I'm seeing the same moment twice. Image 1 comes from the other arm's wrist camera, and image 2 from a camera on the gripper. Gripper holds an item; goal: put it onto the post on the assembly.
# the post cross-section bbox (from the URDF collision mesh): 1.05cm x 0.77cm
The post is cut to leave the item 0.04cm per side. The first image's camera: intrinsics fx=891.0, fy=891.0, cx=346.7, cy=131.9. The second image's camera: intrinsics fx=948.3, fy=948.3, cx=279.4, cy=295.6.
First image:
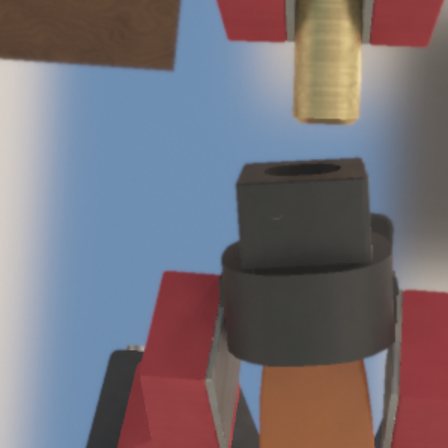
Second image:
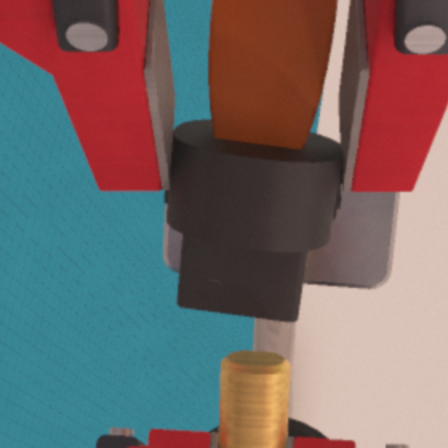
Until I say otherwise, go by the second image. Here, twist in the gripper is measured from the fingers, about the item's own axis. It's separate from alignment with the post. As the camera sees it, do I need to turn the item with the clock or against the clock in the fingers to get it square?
against

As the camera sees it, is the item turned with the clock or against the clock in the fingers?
with

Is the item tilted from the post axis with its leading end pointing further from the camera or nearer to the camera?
Further

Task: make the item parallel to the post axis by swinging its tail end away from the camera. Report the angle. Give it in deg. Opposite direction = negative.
4

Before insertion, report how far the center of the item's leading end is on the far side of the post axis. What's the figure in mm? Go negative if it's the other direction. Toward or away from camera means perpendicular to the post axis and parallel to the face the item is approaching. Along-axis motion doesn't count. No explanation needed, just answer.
10.3

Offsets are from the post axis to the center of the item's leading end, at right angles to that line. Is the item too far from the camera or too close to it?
Too far from the camera, by 10.3 mm.

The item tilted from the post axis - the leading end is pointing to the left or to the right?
Left

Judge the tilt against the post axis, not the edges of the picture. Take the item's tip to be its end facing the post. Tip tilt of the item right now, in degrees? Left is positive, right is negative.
+4°

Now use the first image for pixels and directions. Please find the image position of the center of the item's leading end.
(302, 169)

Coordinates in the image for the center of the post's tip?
(325, 122)

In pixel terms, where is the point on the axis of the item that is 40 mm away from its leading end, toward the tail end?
(316, 424)

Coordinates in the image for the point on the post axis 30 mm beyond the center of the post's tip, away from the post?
(320, 308)

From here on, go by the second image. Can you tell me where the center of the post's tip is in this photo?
(255, 358)

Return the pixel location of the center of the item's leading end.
(241, 296)

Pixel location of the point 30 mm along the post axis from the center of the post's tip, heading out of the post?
(264, 158)

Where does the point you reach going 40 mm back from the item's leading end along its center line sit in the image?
(271, 38)

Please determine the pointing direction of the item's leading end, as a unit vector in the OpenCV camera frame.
[-0.12, 0.92, 0.37]

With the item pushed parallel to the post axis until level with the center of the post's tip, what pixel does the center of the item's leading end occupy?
(239, 333)

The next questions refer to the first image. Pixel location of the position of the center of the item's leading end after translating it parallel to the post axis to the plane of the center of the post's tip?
(303, 127)

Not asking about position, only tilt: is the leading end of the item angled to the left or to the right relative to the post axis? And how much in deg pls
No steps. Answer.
Left, 5°

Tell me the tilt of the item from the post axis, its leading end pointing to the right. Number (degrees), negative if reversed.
-5
